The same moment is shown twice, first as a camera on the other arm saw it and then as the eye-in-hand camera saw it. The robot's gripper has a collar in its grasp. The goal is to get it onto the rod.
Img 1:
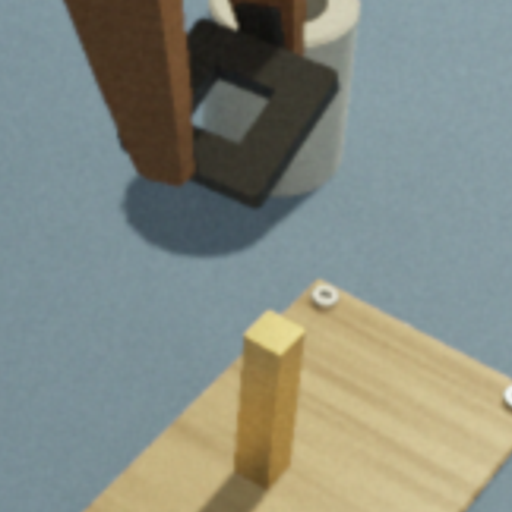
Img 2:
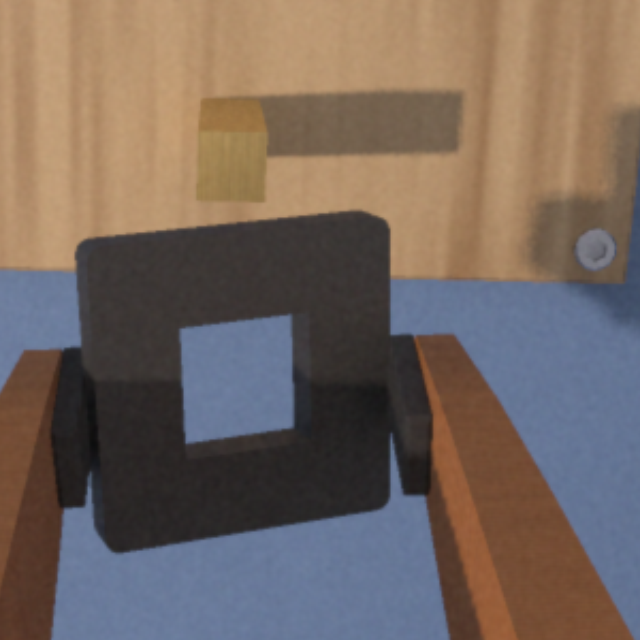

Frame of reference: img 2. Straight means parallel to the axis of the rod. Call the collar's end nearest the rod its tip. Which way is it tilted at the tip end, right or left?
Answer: left
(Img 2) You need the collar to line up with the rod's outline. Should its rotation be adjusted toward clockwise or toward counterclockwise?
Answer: It should be adjusted toward clockwise.
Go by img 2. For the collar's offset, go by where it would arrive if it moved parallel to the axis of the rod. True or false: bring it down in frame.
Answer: False
